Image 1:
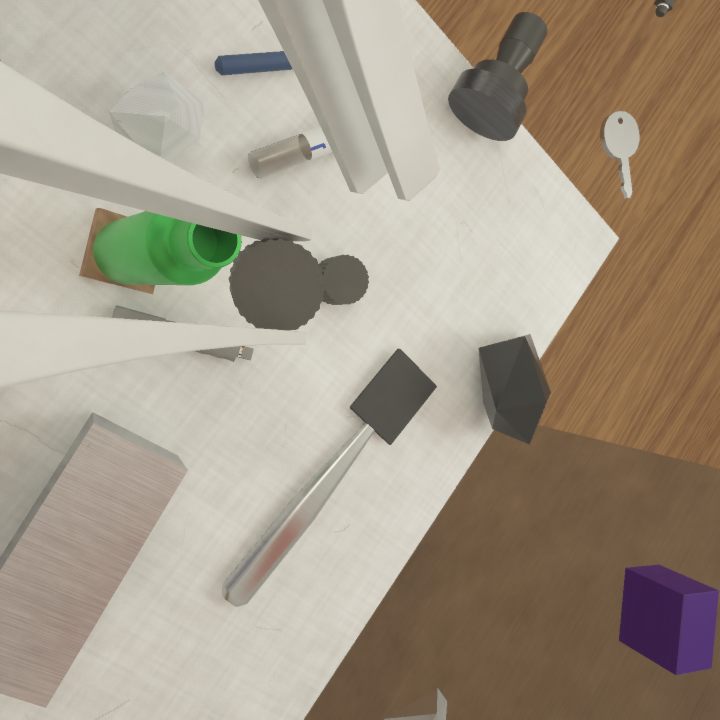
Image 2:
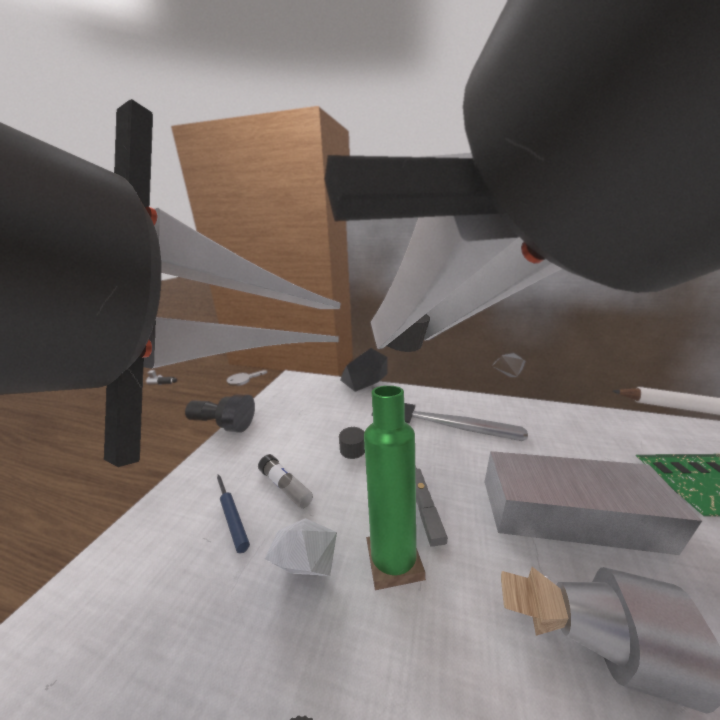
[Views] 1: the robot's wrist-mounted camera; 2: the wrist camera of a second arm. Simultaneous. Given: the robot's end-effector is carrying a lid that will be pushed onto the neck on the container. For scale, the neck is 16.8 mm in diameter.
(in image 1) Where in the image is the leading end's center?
(272, 281)
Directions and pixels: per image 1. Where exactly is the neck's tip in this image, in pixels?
(215, 239)
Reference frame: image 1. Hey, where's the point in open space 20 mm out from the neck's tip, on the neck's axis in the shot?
(242, 235)
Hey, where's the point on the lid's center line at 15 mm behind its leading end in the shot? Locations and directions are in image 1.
(278, 286)
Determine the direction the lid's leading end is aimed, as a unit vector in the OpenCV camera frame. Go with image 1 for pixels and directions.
[-0.23, -0.19, 0.95]
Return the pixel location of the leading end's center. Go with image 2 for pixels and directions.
(400, 340)
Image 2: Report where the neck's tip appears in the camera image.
(387, 390)
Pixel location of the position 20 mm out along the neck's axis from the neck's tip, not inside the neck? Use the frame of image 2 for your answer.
(386, 353)
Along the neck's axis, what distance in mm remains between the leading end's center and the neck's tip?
24 mm
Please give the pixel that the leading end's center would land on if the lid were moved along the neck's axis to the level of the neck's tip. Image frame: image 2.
(401, 382)
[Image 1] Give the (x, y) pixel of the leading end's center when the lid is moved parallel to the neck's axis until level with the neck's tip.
(238, 281)
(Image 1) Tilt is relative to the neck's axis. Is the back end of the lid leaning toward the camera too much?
Yes
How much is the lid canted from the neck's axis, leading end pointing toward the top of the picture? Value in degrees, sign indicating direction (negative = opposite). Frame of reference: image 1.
3
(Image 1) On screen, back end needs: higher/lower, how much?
Higher, 3°
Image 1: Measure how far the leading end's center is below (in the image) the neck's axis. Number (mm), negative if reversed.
13
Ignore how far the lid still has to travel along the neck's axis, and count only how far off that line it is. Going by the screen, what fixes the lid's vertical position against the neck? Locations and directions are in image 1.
Bring it higher
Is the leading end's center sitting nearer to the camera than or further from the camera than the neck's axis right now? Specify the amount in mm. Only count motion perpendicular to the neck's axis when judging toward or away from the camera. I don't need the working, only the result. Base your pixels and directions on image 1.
Further, 6 mm
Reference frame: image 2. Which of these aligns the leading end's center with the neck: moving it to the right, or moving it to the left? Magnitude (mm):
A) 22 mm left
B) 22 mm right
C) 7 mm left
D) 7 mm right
C
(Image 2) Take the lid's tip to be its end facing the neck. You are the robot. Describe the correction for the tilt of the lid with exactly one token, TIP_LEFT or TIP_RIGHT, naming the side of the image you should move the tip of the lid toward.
TIP_RIGHT
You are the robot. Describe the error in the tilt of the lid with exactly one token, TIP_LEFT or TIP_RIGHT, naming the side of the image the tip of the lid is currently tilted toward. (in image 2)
TIP_LEFT
